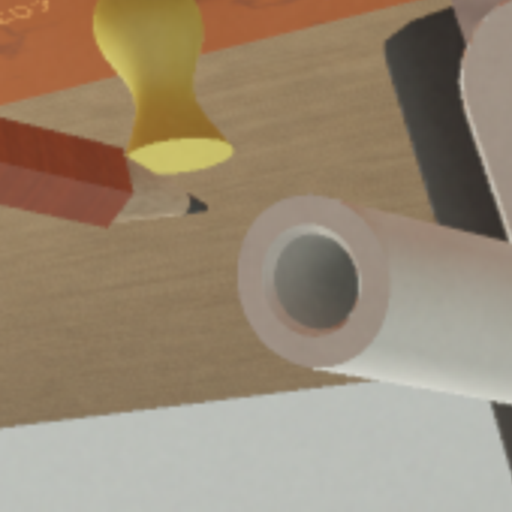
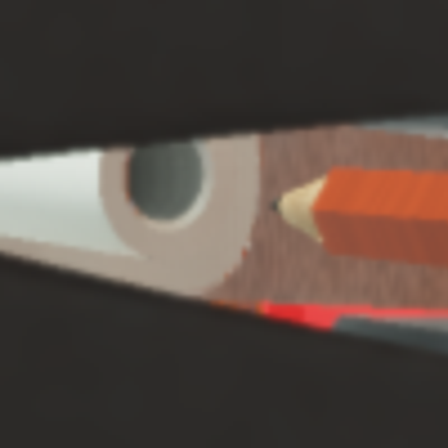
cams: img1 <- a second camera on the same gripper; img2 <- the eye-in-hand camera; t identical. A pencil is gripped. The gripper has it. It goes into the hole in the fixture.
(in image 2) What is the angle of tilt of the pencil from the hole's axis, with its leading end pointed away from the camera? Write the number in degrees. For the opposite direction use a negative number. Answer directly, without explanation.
0.0
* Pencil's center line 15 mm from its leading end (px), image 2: [365, 213]
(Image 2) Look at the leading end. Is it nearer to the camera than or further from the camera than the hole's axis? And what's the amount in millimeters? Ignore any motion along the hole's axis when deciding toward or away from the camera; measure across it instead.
Further, 4 mm
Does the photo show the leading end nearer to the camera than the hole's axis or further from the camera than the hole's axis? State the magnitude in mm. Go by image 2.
Further, 4 mm
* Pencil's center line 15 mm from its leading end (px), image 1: [74, 177]
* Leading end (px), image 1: [204, 207]
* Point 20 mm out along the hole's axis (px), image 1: [147, 245]
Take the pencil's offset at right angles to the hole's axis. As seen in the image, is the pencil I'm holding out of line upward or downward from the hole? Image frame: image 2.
downward
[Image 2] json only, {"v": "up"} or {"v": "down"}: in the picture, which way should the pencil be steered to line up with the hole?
{"v": "up"}
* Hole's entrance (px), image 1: [310, 279]
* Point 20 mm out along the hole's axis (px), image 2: [272, 182]
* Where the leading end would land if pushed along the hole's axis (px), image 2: [200, 199]
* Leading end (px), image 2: [273, 205]
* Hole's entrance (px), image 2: [168, 175]
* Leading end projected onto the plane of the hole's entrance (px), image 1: [316, 233]
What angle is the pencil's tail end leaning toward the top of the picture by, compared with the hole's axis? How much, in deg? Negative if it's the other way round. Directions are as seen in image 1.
0.0
